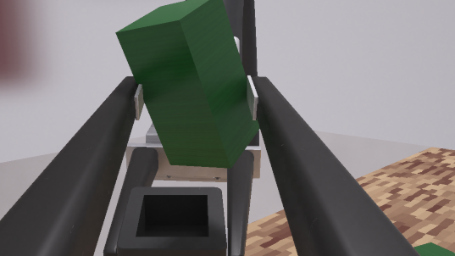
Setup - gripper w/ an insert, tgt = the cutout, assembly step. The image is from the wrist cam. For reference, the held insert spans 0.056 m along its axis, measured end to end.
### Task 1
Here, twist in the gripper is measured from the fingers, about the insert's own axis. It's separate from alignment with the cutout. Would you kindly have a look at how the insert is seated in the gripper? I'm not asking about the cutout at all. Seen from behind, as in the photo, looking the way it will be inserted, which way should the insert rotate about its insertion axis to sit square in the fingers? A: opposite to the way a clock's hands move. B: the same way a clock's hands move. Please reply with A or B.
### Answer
A

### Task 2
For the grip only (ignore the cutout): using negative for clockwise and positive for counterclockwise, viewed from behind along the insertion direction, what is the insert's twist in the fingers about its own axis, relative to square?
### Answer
-31.3°

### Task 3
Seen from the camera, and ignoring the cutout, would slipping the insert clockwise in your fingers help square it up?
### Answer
No

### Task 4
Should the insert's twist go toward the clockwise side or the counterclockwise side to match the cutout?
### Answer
counterclockwise

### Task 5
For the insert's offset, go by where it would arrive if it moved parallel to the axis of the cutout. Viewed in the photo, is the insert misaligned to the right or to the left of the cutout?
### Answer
Right

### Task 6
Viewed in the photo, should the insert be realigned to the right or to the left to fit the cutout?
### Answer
Left

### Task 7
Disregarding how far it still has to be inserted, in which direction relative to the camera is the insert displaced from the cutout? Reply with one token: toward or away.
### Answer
toward

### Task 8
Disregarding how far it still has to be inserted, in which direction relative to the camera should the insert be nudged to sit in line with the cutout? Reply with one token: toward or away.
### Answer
away

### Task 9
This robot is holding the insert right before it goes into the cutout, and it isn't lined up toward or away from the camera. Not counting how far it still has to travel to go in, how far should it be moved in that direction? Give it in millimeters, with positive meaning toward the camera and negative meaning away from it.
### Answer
-1.1 mm

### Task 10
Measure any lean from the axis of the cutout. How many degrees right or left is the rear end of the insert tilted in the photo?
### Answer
18.6° left.

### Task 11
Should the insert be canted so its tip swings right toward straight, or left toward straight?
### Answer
Left

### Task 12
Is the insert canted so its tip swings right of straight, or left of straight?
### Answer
Right
